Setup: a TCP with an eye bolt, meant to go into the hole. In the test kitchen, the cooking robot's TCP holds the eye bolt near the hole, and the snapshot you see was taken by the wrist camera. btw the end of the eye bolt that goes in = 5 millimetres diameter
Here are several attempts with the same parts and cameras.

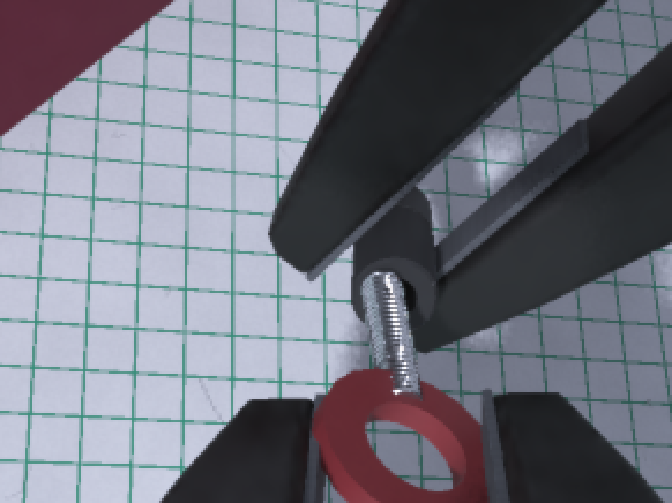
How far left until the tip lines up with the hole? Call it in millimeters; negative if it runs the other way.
-2
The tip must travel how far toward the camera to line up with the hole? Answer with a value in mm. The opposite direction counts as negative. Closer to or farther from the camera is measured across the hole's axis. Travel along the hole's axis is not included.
-3
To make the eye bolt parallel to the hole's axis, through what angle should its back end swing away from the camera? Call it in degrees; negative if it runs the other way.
-11.6
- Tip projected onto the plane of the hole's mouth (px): [381, 280]
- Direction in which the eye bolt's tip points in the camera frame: [-0.10, -0.73, 0.68]

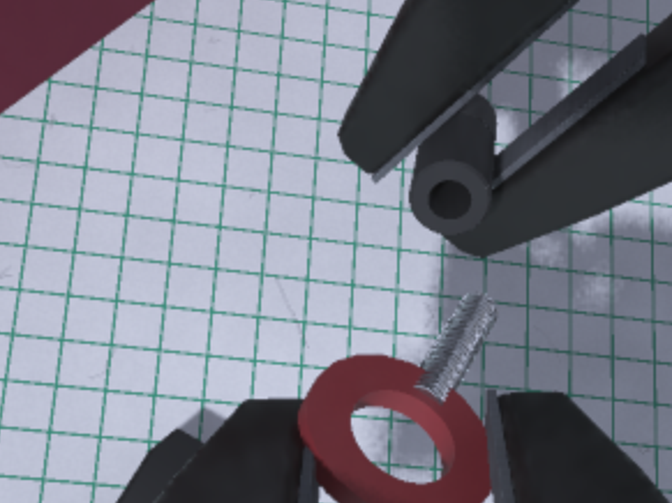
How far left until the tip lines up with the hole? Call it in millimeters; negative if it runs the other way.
5
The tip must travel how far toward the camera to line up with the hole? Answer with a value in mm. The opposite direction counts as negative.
5
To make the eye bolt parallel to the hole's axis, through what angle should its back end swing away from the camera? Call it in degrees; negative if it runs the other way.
-1.2
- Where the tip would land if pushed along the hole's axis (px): [485, 239]
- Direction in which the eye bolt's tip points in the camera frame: [0.38, -0.59, 0.71]

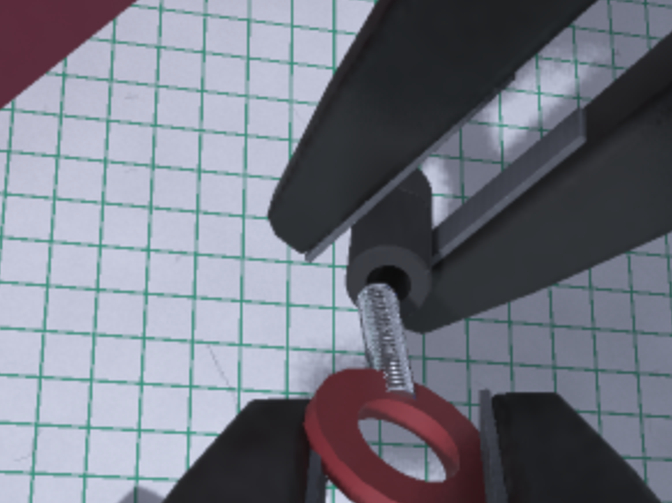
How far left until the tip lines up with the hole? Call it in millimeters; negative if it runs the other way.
-1
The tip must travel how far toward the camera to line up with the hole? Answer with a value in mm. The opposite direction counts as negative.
0
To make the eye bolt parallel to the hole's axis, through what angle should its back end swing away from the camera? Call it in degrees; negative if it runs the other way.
-1.9
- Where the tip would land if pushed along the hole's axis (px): [377, 285]
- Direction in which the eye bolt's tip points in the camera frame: [-0.09, -0.66, 0.75]

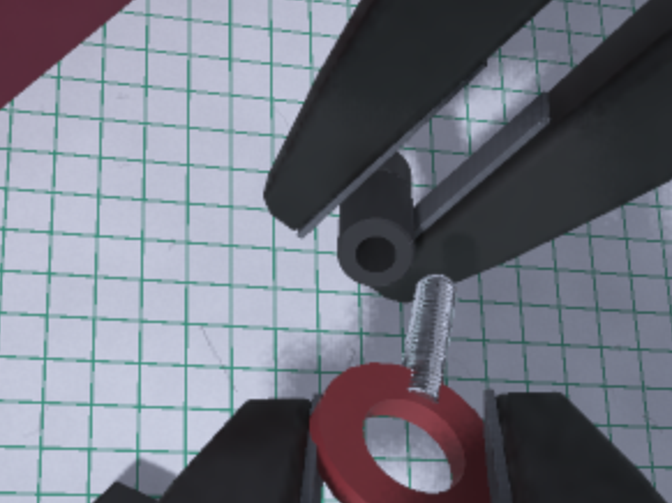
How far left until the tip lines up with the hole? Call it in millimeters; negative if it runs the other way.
8
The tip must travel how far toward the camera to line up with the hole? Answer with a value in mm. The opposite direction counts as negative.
-6
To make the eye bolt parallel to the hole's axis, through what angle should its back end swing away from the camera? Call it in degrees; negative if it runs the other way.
-7.0
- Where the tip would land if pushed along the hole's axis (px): [431, 212]
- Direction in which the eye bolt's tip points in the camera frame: [0.15, -0.71, 0.69]

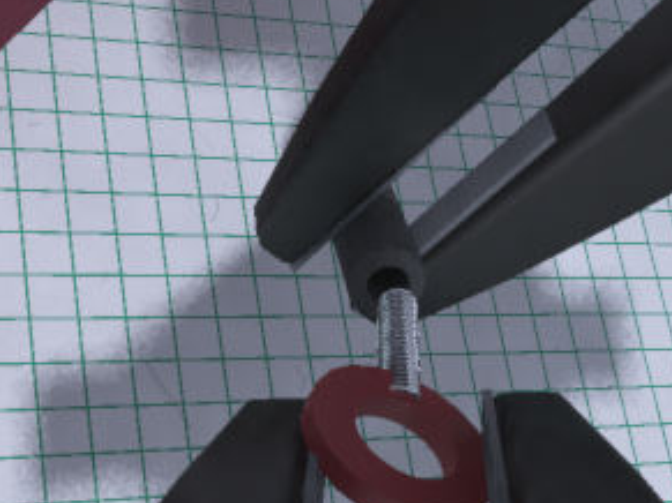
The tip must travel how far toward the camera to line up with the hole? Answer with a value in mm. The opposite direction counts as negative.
-4
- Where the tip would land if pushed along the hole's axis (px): [380, 256]
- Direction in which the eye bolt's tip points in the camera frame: [0.01, -0.62, 0.78]

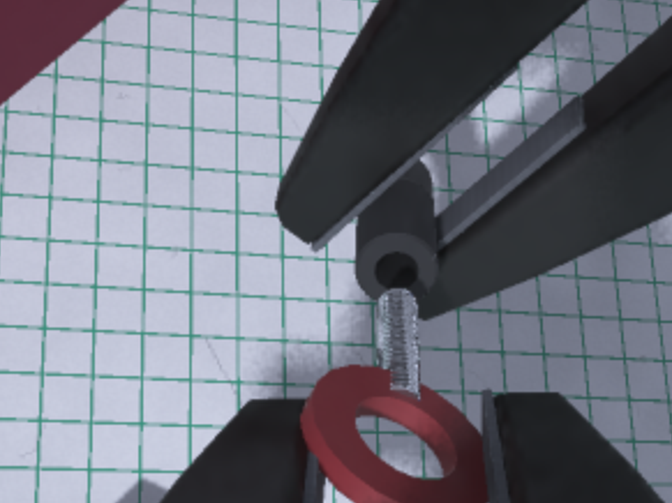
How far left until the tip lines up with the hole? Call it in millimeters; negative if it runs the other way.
0
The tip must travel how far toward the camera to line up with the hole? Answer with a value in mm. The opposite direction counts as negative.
0
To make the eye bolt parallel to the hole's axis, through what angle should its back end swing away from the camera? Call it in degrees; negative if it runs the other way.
0.0
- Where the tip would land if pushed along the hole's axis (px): [396, 271]
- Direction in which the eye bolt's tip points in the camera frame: [0.01, -0.62, 0.78]

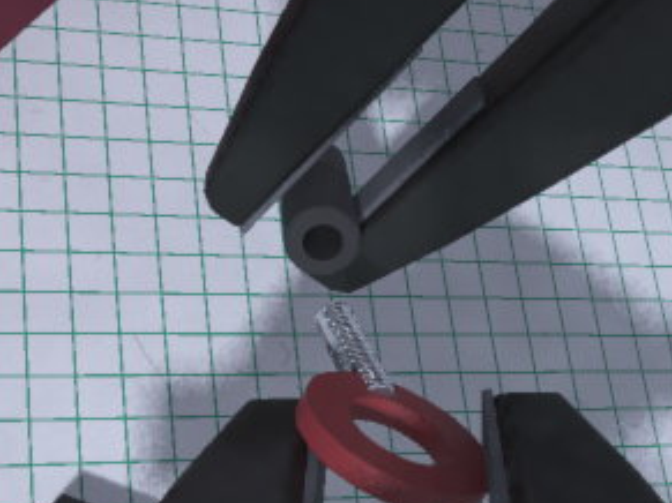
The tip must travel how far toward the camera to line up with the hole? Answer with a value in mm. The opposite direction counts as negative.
-2
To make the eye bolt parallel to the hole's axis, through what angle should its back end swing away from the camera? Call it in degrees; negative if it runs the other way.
1.4
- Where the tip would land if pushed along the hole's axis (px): [321, 232]
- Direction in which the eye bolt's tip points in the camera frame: [-0.25, -0.55, 0.80]

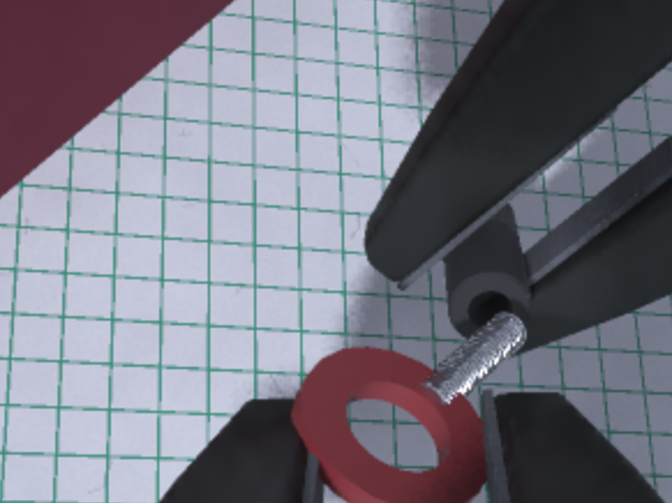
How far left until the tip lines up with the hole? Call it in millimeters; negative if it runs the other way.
2
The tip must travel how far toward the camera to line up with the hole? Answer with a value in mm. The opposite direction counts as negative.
-2
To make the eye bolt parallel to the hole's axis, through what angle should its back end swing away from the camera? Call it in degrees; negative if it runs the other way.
11.0
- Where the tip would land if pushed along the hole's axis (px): [503, 296]
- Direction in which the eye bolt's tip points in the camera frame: [0.53, -0.46, 0.72]
